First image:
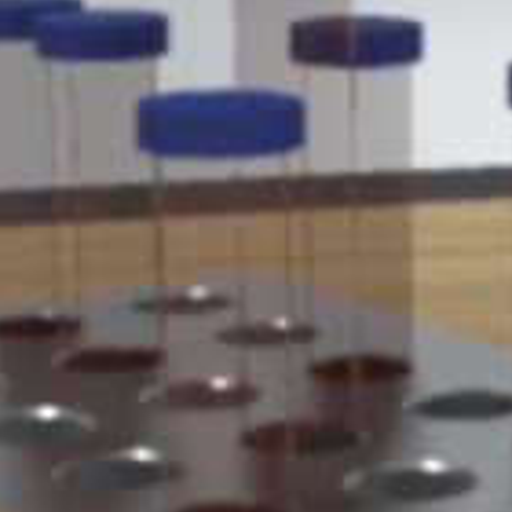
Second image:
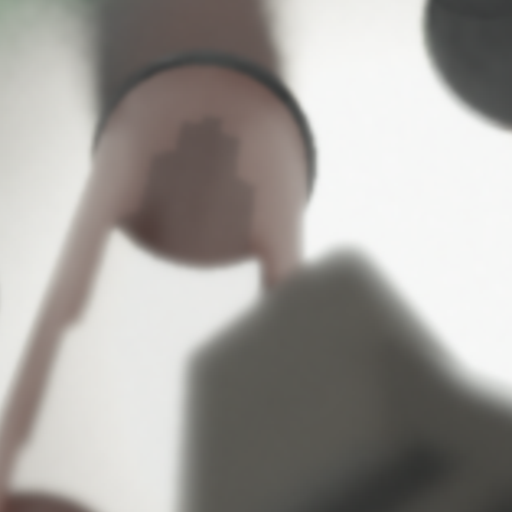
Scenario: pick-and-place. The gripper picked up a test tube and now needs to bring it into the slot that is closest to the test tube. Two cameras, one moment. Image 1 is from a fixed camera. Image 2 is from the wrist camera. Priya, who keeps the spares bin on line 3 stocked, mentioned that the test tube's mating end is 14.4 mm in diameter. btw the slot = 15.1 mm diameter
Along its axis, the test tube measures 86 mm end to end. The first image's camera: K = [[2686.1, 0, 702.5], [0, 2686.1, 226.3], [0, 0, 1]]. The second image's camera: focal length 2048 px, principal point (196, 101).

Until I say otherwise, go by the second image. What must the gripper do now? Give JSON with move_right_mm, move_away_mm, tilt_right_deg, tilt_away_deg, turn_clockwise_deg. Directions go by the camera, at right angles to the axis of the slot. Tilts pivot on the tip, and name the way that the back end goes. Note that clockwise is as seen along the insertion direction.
{"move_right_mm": 0.1, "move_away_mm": -0.1, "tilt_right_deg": 0, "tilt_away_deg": 0, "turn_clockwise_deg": 0}
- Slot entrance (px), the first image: (301, 436)
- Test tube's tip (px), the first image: (300, 435)
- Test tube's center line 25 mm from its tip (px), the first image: (297, 239)
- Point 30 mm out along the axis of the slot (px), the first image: (297, 201)
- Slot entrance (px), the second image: (204, 162)
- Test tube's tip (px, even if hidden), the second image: (202, 163)
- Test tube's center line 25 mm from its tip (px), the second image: (181, 280)
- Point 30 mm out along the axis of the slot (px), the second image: (179, 307)
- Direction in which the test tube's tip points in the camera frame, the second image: [0.05, -0.24, 0.97]
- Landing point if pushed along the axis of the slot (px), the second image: (202, 163)
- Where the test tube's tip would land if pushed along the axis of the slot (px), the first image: (300, 436)
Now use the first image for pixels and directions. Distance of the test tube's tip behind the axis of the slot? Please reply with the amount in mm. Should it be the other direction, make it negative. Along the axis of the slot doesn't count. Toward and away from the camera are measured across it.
0.1
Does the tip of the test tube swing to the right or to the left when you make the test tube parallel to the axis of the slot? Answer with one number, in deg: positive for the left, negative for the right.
0
